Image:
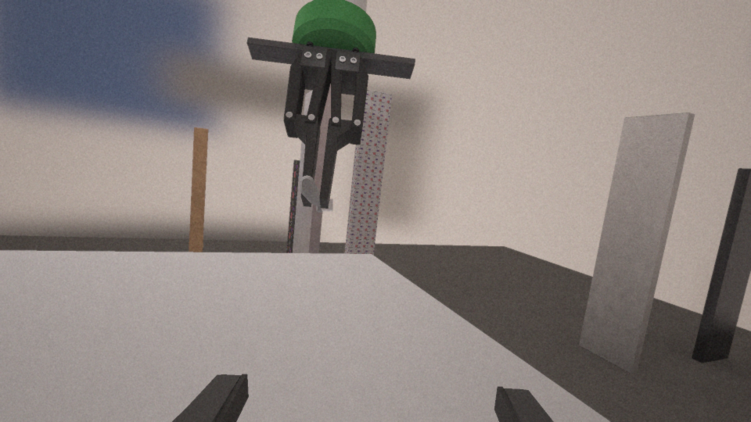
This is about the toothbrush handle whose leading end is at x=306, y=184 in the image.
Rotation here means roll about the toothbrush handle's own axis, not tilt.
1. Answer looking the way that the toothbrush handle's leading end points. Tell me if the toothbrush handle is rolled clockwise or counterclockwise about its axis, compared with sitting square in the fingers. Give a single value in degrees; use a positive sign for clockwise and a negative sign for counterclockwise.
+4.1
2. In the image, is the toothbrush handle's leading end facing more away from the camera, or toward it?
Toward
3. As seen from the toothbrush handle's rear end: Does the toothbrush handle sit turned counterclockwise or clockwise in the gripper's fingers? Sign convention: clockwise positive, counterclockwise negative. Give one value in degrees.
+4.1
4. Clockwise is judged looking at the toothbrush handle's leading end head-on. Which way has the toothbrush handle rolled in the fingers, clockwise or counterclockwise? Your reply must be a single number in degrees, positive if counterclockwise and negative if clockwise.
+4.1
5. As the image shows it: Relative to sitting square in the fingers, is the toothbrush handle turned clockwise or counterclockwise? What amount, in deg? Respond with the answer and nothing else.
4.1° counterclockwise
